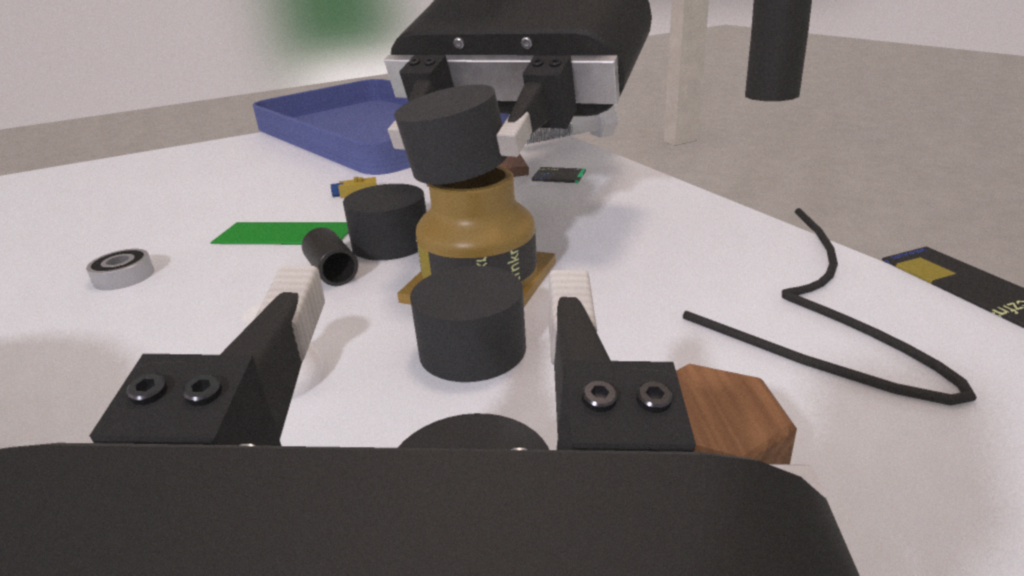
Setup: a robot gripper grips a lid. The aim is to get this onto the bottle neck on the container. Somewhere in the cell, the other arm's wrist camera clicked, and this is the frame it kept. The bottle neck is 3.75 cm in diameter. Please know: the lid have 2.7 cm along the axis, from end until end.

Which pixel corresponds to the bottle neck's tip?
(470, 176)
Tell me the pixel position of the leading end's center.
(460, 163)
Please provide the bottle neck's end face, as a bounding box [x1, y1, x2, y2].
[430, 164, 511, 191]
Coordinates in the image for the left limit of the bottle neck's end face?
(429, 180)
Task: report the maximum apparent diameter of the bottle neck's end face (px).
82
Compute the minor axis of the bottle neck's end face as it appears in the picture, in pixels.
26
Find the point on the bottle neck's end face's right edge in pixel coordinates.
(511, 173)
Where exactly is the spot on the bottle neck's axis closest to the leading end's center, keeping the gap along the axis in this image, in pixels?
(469, 162)
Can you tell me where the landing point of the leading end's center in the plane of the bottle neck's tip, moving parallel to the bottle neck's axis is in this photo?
(462, 177)
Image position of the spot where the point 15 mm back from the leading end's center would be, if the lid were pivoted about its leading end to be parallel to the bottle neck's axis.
(457, 128)
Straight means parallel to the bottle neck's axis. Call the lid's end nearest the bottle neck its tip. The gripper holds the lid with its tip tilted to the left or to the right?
The tip is tilted to the right.
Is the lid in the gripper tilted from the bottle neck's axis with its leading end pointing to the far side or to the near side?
far side
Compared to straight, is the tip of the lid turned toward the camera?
No
